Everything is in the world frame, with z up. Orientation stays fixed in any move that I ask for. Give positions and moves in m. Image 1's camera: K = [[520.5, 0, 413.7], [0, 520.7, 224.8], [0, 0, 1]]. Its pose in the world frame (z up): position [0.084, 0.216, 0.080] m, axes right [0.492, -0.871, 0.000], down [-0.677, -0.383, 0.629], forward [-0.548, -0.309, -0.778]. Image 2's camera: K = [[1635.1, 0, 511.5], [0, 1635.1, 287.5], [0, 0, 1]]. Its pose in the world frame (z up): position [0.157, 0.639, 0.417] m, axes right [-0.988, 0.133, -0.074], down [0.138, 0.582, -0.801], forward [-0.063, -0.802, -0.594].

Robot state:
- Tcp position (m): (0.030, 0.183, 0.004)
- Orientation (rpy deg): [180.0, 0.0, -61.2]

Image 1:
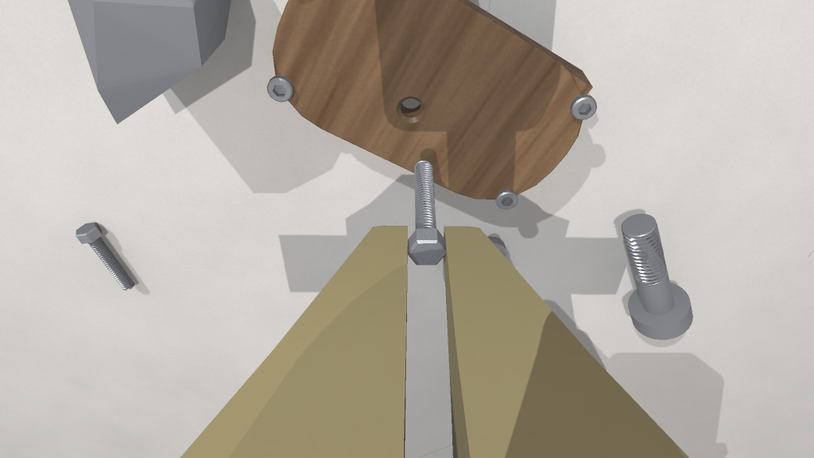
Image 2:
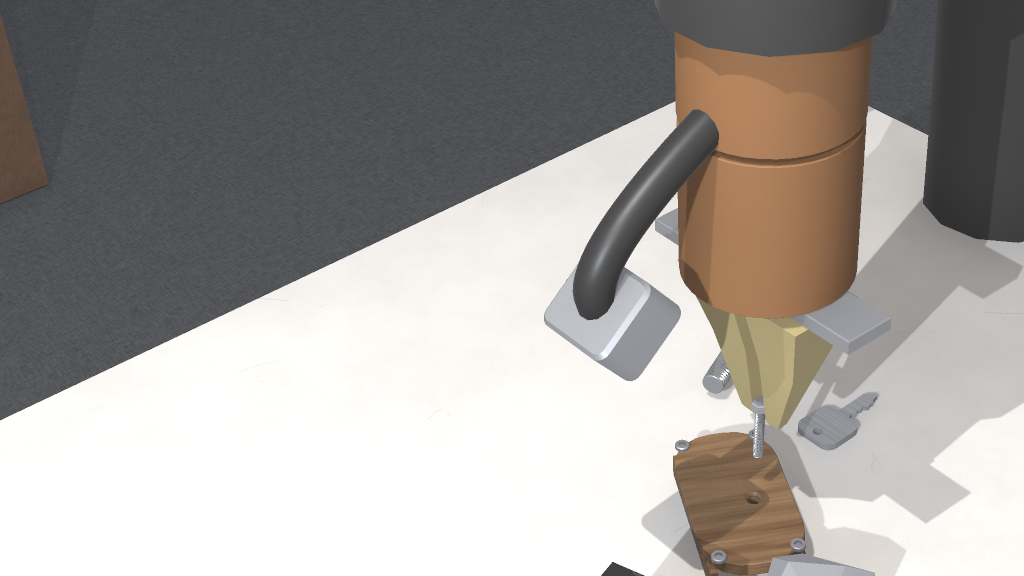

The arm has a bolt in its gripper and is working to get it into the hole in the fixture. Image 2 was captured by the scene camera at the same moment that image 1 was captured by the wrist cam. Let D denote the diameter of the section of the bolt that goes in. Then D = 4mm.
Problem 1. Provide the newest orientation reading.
[180.0, 0.0, -61.2]
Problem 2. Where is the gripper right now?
(0.030, 0.183, 0.004)
